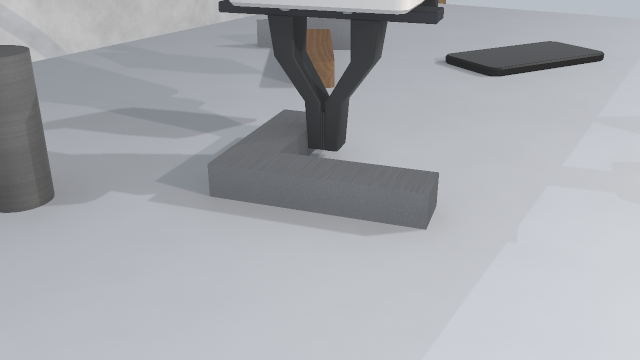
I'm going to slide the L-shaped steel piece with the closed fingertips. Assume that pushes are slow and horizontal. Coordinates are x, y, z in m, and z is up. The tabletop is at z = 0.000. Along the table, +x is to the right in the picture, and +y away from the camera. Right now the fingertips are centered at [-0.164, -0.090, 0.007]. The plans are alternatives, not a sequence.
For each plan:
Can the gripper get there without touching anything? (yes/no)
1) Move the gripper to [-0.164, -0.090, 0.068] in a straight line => yes
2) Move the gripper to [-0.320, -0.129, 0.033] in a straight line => no
